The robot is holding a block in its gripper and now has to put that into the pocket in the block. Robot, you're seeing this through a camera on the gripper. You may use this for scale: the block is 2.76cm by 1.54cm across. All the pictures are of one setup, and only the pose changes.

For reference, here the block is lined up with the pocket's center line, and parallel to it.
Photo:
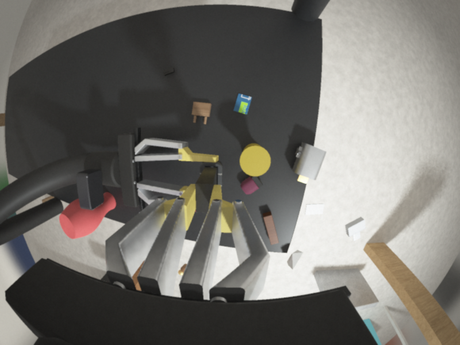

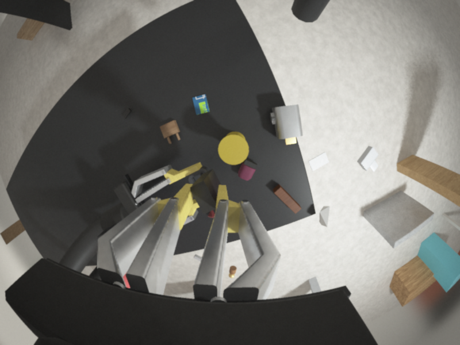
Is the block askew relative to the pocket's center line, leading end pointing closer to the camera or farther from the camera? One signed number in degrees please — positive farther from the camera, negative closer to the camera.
4
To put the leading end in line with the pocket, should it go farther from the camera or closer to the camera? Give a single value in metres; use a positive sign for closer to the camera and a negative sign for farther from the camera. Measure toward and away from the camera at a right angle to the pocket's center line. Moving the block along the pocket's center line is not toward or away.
-0.013
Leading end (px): [212, 180]
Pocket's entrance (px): [201, 184]

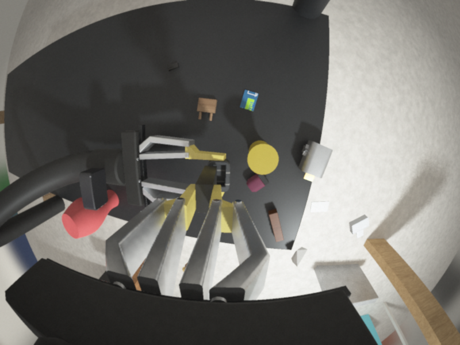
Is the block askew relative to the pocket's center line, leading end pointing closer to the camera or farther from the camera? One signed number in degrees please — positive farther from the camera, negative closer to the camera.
0
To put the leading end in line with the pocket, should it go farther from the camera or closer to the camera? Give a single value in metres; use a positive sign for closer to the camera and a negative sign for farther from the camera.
0.003
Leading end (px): [210, 176]
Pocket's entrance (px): [218, 175]

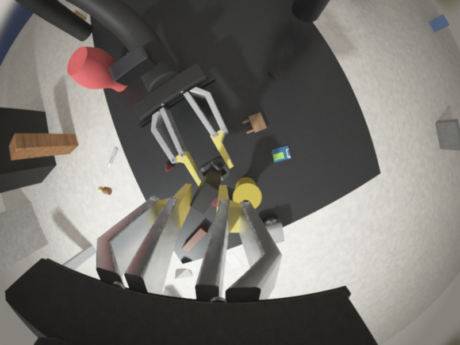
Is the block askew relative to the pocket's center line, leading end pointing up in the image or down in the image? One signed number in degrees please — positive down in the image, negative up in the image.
0
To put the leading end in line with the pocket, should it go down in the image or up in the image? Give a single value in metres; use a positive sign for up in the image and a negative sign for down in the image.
0.004
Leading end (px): [210, 177]
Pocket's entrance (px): [214, 173]

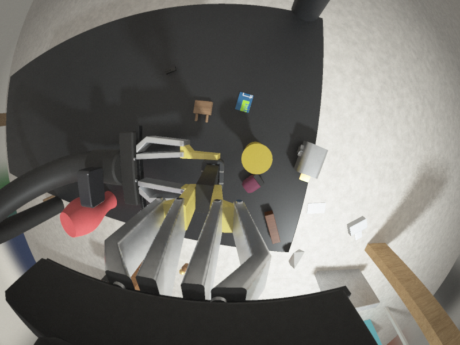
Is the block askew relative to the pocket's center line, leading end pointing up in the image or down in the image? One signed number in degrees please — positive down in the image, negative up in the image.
-3
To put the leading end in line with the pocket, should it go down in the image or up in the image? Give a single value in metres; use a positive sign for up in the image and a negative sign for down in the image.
0.000
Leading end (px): [212, 175]
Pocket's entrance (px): [212, 174]

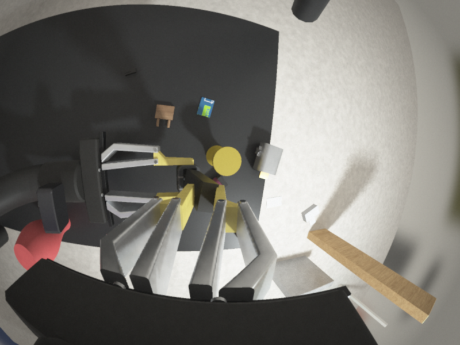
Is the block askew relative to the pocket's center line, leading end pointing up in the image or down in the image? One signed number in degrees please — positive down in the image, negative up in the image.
0
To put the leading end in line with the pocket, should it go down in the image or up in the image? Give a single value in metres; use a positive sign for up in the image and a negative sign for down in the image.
0.000
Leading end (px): [190, 180]
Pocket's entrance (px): [190, 180]

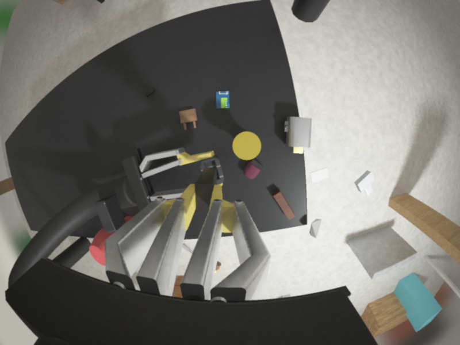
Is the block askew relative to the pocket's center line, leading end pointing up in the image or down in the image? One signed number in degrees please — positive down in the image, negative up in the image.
0
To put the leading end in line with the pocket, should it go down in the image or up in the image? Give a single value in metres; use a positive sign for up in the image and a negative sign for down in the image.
0.002
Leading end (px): [210, 177]
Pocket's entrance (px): [211, 171]

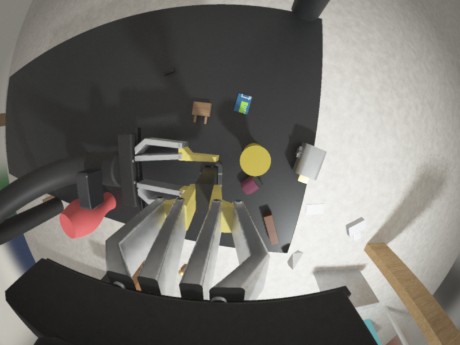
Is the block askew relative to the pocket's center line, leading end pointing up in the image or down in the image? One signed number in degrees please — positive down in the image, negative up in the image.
0
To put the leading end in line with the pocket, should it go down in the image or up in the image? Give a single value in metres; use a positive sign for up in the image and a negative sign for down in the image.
0.000
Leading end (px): [210, 177]
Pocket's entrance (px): [211, 176]
